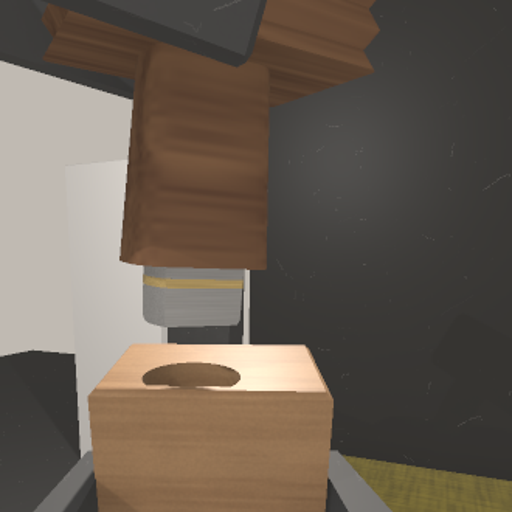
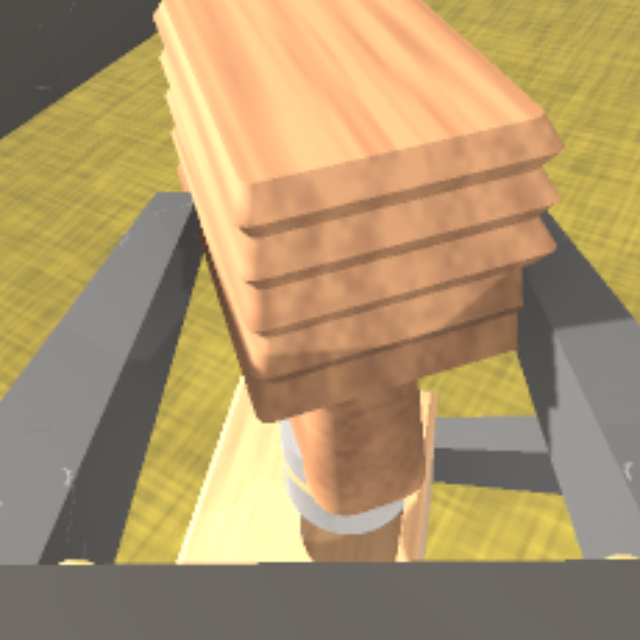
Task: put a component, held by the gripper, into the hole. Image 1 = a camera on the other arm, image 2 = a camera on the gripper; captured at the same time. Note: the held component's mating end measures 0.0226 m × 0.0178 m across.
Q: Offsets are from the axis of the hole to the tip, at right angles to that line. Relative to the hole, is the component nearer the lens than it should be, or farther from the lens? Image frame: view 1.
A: Farther

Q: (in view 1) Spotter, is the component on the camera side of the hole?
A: No

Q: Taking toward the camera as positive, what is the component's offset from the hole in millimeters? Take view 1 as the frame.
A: -2.4 mm

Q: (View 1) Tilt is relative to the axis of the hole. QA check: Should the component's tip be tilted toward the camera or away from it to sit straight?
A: The tip should be tilted 2° away from the camera.

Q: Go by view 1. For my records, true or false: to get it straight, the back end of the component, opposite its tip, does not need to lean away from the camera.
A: True

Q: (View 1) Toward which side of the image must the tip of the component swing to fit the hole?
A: Right
